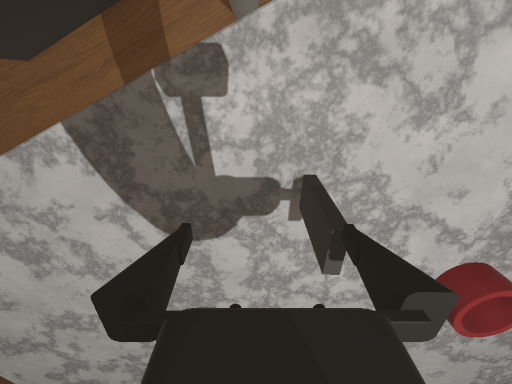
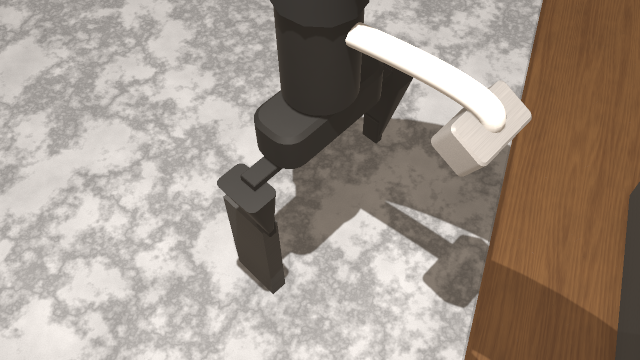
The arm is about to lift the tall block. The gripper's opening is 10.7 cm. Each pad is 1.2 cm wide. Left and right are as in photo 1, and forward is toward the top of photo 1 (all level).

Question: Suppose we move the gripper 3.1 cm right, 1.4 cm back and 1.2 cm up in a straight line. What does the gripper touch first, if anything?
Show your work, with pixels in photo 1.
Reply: Path of the gripper's tip: (267, 231) to (312, 258)
Height above the table: 10.8 cm to 12.0 cm
Nothing is in the way.
Answer: Nothing
